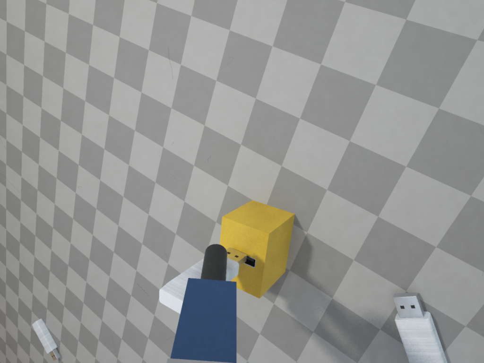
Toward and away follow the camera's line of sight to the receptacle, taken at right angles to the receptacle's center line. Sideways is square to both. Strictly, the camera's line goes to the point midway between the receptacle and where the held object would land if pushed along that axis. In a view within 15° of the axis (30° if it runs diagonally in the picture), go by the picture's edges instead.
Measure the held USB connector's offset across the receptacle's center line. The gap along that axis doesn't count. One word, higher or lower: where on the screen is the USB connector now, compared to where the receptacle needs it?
higher
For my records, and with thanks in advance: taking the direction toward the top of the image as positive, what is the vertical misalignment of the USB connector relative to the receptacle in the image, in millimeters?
+5 mm
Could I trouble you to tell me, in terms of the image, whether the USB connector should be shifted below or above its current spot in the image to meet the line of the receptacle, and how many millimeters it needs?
Below, 5 mm
